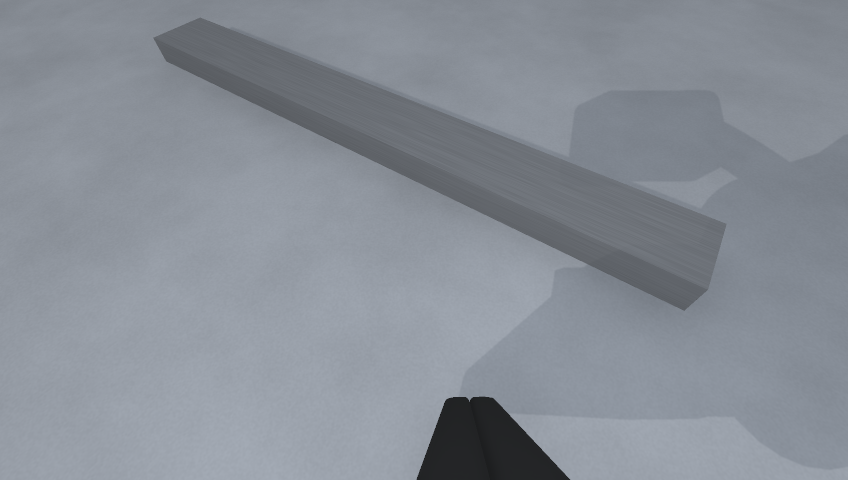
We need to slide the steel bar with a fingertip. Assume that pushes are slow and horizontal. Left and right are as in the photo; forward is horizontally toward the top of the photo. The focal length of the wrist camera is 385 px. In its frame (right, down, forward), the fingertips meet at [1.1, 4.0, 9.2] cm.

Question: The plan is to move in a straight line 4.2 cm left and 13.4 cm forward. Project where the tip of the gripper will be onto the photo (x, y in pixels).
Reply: [354, 94]

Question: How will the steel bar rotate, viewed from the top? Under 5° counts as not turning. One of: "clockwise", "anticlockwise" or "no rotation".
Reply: no rotation

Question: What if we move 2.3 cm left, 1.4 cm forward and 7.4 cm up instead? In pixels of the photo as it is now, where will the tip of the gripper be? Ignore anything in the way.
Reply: [304, 100]
